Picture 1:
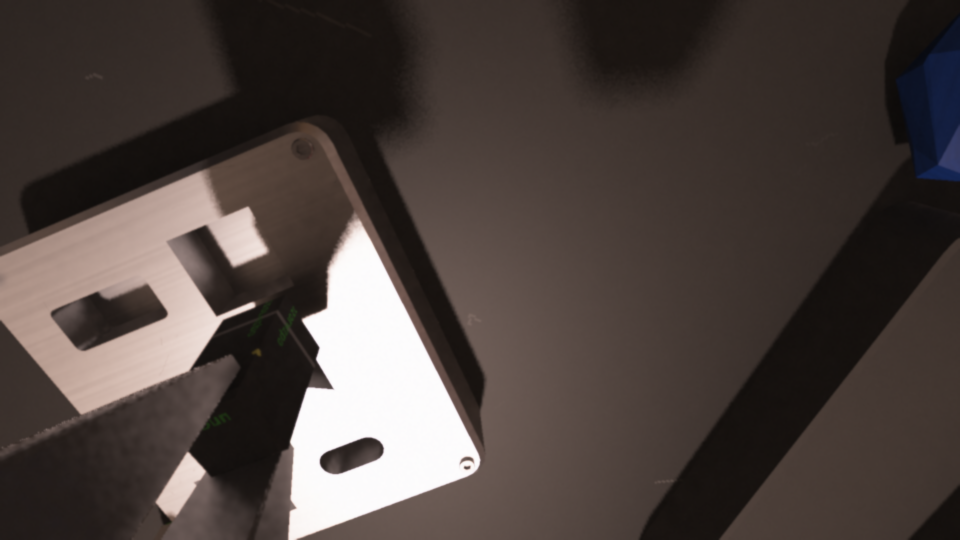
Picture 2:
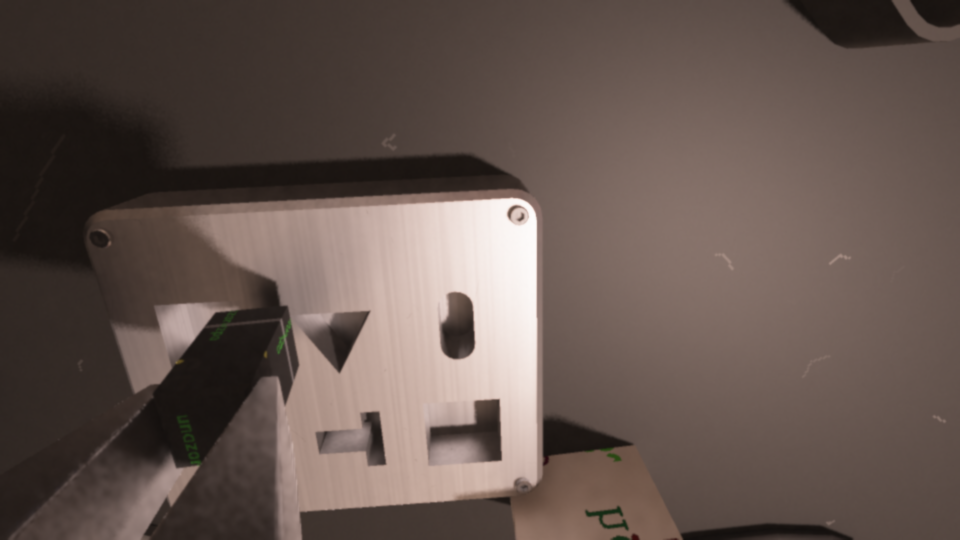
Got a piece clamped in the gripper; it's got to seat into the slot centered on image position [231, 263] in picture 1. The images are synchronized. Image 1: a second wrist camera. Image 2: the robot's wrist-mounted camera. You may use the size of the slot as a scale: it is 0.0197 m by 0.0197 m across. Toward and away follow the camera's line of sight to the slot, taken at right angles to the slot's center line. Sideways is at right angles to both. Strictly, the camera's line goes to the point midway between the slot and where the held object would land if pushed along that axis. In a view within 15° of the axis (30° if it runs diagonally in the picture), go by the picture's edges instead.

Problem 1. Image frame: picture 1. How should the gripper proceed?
Tilt the piece's tail end 5° up in the image, pivoting on its tip. Move the piece 0.010 m left and 0.013 m up in the image. Then push it straight in.

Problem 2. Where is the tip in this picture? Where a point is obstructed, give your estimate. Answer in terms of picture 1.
(274, 331)

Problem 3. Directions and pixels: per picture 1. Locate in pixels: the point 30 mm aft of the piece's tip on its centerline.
(225, 432)

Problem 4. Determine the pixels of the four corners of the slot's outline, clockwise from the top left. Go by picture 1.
(165, 241), (248, 206), (294, 285), (216, 317)

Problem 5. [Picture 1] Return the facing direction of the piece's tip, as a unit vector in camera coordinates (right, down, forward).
[-0.10, -0.44, 0.89]

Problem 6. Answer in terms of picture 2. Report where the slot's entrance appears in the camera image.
(208, 341)

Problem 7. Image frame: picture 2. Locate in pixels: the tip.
(259, 337)

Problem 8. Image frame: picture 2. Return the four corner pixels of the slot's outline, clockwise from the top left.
(153, 305), (242, 300), (258, 375), (175, 381)

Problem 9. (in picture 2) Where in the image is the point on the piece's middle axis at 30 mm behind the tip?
(213, 424)

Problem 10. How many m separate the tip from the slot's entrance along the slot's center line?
0.008 m

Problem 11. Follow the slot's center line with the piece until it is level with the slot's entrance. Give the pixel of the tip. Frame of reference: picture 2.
(271, 321)

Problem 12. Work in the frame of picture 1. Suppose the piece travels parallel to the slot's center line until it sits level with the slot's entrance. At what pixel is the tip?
(284, 315)

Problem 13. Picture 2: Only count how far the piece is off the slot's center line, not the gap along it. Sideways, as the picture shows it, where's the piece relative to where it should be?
Too far right

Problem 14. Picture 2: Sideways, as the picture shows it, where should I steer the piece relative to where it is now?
Further left
